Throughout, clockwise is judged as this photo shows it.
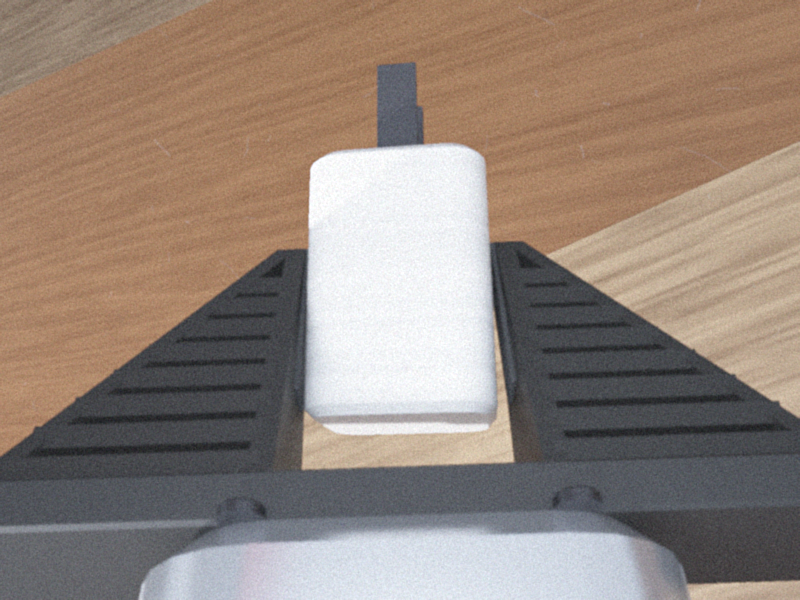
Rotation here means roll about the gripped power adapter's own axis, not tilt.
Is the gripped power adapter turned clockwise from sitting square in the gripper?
No
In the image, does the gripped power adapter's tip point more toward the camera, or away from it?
Away
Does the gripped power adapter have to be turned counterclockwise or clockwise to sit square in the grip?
Clockwise
